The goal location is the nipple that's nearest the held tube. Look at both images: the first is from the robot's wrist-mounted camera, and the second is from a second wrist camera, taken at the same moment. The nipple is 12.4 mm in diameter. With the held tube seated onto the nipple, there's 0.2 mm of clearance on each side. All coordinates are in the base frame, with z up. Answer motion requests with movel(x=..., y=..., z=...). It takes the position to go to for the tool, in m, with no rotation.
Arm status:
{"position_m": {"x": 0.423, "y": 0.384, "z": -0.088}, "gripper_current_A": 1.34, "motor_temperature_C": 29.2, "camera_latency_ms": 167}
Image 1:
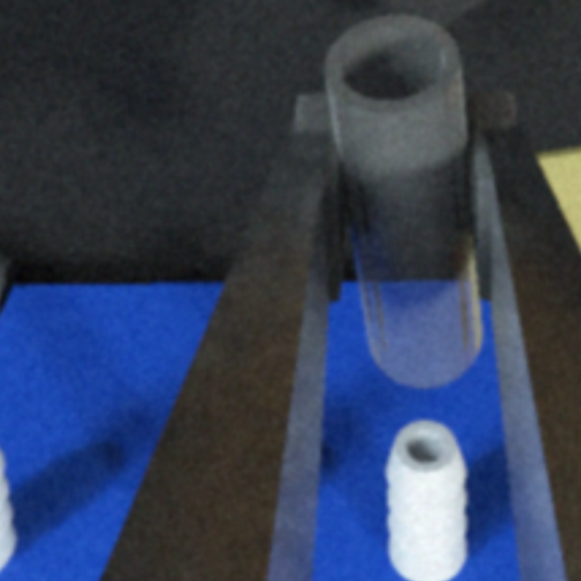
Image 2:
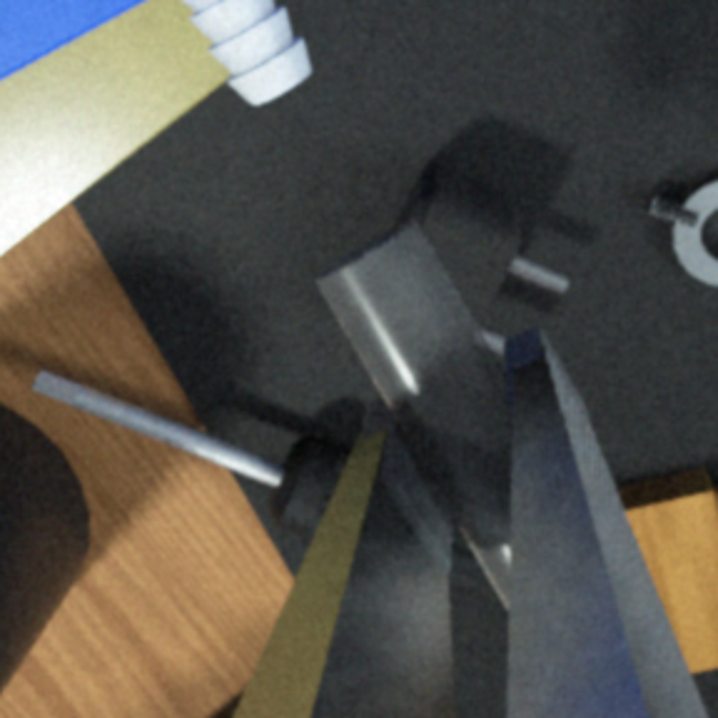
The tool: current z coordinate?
-0.088 m
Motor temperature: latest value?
29.2 C
